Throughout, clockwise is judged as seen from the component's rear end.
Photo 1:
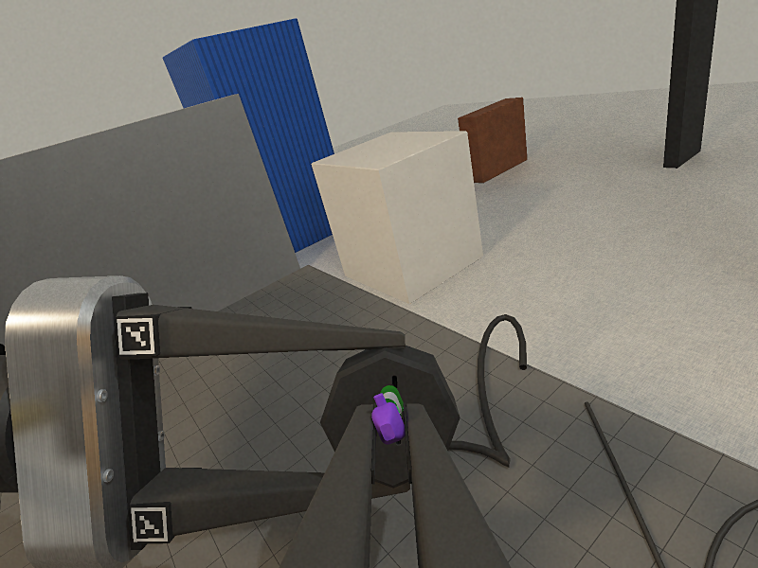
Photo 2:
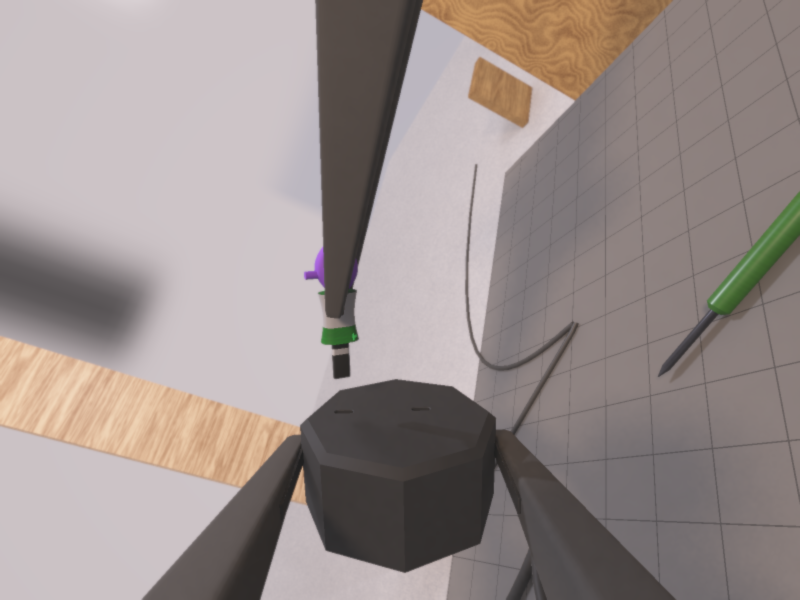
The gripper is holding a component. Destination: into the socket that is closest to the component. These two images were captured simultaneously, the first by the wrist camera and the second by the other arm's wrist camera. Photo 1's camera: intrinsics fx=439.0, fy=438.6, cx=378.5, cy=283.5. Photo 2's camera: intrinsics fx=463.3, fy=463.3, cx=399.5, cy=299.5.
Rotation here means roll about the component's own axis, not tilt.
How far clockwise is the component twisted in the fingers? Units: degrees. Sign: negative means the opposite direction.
-22
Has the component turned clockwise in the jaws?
No
